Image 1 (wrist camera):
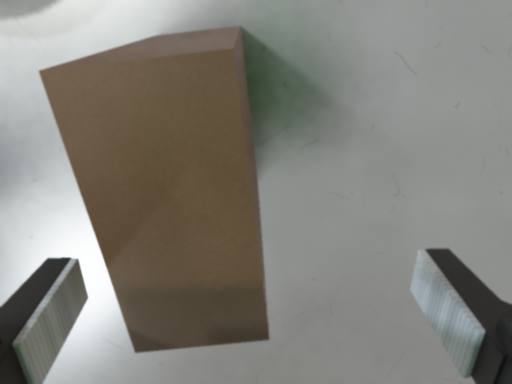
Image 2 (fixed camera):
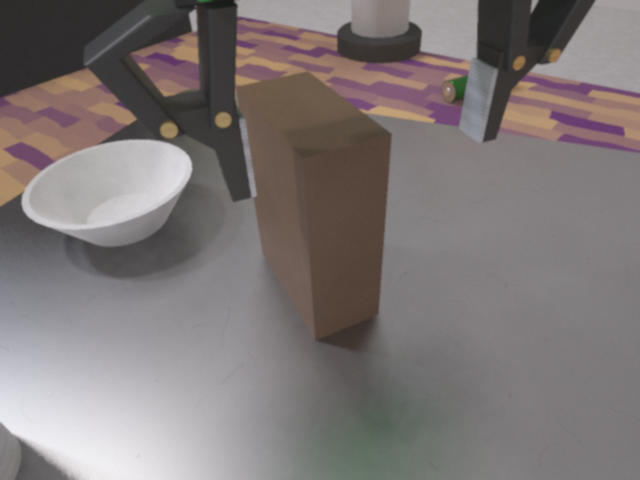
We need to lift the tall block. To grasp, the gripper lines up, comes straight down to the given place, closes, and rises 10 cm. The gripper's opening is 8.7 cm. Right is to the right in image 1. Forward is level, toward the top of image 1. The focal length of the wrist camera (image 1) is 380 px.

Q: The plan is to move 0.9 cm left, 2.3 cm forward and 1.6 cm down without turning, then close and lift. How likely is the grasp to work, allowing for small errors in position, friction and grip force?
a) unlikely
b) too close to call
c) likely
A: c
